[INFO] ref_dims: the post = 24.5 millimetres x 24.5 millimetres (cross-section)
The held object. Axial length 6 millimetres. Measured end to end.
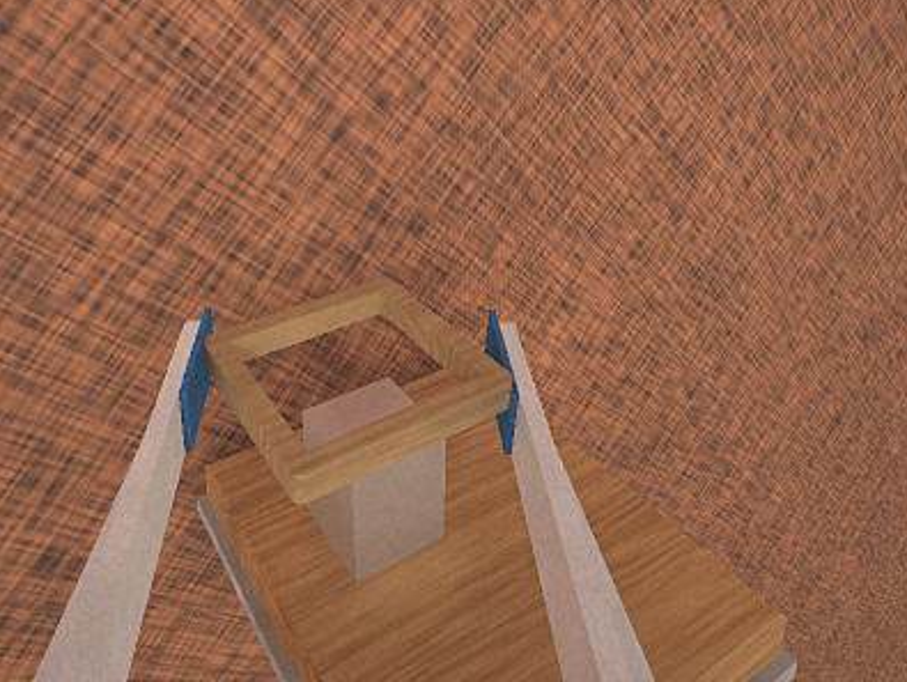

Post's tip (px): (371, 422)
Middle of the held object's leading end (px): (351, 383)
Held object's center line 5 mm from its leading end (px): (350, 361)
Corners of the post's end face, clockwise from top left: (301, 411), (388, 376), (445, 433), (351, 476)
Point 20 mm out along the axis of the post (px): (369, 349)
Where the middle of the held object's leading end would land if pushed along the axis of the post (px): (355, 491)
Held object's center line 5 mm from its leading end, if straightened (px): (350, 361)
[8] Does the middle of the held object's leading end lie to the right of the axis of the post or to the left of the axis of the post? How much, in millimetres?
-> 4.1 mm left
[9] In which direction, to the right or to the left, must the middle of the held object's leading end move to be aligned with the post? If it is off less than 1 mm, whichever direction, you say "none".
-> Right
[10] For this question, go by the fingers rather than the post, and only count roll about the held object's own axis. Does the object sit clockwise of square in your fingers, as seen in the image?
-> No
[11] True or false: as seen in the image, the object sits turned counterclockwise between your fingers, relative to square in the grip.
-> True
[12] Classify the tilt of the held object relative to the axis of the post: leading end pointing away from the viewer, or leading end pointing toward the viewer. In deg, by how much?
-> 0 degrees
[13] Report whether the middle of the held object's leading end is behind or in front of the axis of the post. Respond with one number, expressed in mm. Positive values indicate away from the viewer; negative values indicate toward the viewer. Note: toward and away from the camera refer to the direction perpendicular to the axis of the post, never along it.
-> -20.9
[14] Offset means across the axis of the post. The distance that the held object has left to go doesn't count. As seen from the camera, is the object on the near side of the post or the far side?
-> near
